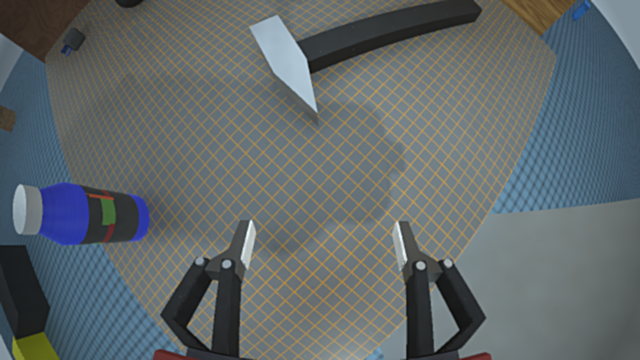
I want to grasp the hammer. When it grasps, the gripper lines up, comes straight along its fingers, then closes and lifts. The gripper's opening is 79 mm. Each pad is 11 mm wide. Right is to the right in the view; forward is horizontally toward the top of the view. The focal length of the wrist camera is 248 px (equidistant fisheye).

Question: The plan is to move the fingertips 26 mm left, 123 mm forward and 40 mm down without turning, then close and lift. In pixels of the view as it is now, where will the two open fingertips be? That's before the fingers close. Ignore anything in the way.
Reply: (247, 76) and (340, 73)

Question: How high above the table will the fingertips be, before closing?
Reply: 11 mm

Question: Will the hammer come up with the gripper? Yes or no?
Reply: Yes
